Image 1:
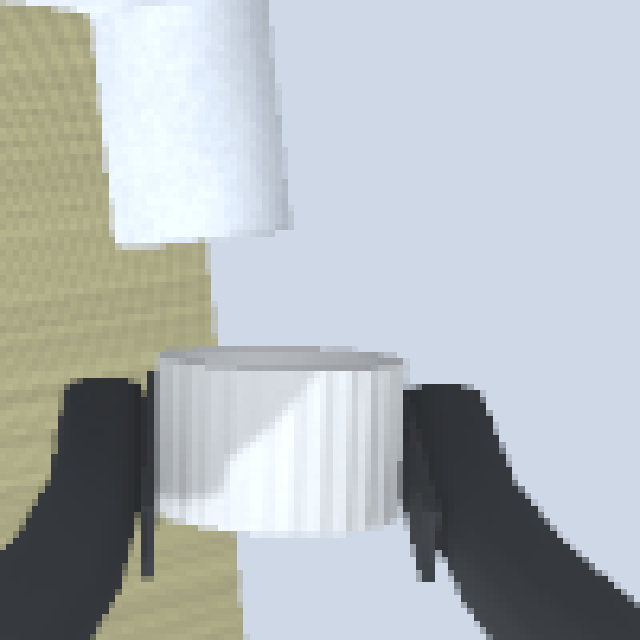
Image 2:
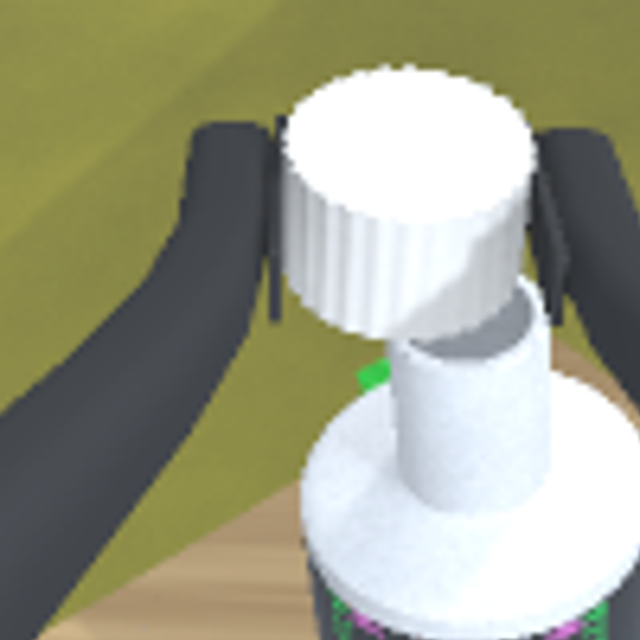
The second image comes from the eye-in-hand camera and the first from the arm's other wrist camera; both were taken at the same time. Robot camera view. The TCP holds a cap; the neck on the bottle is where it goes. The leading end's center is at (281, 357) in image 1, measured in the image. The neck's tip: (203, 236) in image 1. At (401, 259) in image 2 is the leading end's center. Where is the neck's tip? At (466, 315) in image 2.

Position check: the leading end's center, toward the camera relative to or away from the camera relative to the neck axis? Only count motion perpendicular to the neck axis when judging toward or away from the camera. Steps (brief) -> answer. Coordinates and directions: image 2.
Image 2: leading end at (401, 259), neck at (466, 315)
Image 1: leading end at (281, 357), neck at (203, 236)
Let g be the gap along the axis, d the offset away from image 2's camera, and s the offset to the right in image 2
s ≈ -5.1 mm
In image 2 it looks 4.8 mm out along the axis: 0.73 g + 0.68 d + 0.01 s = 4.8
In image 1 it looks 10.0 mm out along the axis: 1.0 g - 0.05 d = 10.0
Solving: g = 9.8 mm, d = -3.4 mm
Answer: Toward

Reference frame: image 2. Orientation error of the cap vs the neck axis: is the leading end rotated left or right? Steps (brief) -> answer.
Leading end at (401, 259)
10 mm back along its center line: (408, 162)
If it were straight, that would be at (392, 162)
The difference has a component of 15.9 px right
At about 12.89 px/mm, that's 15.9 / 12.89 = 1.2 mm
Its rear end leans asin(1.2 / 10) = 7° that way, so its leading end points left
Answer: Left
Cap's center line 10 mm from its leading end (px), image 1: (277, 484)
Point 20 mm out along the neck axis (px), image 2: (455, 129)
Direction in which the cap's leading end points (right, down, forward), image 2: [0.02, 0.82, 0.58]
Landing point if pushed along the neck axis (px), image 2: (408, 347)
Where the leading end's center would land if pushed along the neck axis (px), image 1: (269, 232)
